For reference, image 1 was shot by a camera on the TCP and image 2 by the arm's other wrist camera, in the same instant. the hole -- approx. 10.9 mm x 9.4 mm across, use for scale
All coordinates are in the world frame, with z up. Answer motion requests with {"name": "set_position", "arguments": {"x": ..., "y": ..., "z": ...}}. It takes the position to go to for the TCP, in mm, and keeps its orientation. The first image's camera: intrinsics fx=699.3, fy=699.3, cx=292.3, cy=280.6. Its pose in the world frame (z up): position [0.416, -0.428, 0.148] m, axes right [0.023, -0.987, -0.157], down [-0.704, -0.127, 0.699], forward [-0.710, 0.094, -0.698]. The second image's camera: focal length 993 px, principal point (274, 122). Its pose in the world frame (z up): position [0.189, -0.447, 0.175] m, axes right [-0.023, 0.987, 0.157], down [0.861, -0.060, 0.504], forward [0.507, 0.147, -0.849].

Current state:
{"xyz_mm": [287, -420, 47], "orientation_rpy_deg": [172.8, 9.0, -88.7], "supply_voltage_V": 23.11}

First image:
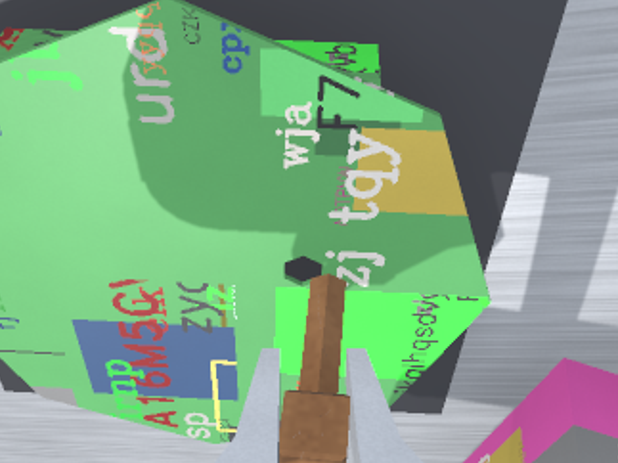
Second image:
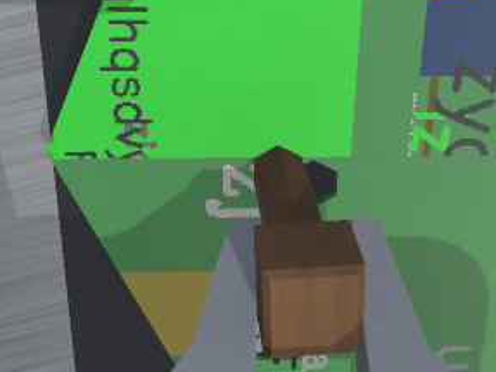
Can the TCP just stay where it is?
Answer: {"name": "set_position", "arguments": {"x": 287, "y": -420, "z": 47}}
